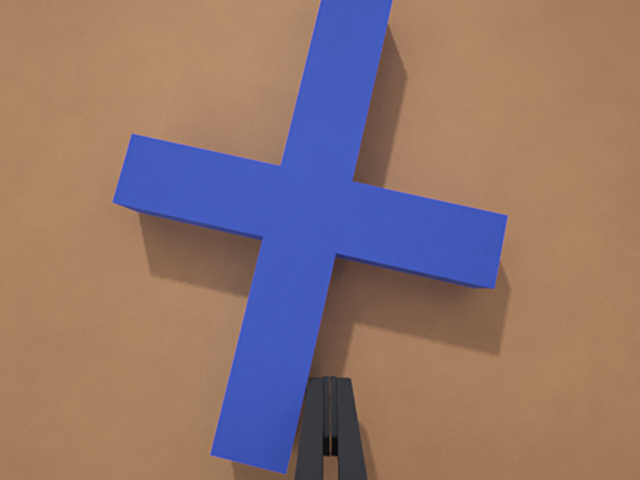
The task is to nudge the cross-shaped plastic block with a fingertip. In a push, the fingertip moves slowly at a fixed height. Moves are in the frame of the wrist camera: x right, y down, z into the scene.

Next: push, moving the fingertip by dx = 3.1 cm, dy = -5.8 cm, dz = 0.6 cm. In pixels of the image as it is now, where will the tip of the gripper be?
(424, 204)

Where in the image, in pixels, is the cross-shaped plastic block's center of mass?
(309, 213)

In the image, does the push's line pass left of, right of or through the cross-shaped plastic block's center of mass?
Right of it

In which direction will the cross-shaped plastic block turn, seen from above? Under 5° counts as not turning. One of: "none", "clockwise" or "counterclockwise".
counterclockwise
